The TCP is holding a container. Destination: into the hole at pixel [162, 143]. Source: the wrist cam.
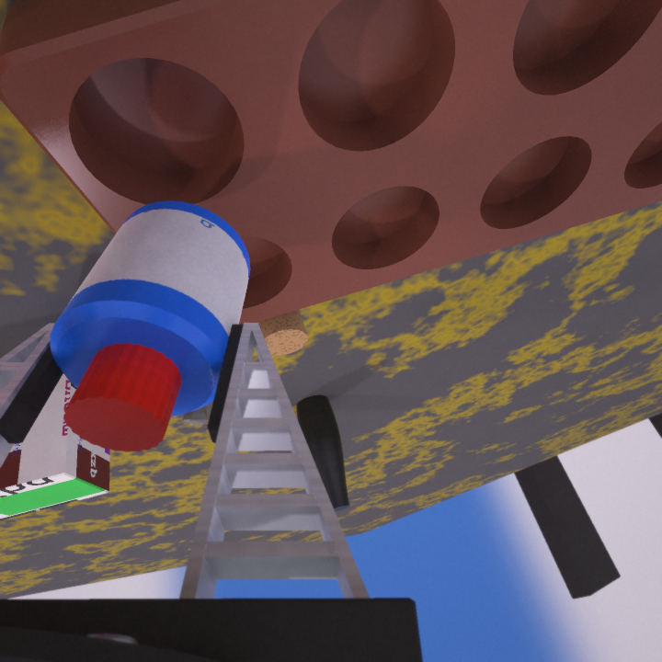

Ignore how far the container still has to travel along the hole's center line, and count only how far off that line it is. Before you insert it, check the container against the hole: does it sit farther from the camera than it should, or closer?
Farther
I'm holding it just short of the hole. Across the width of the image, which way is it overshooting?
To the right.
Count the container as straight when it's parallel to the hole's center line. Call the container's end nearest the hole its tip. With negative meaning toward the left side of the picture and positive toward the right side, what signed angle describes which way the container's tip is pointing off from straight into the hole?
+16.7°
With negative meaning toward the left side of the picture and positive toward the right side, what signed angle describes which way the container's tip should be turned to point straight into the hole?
-16.7°
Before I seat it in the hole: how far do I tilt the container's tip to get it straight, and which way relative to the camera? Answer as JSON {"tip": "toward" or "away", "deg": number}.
{"tip": "toward", "deg": 12.3}
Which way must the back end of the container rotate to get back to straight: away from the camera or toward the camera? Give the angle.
Away from the camera, 12.3°
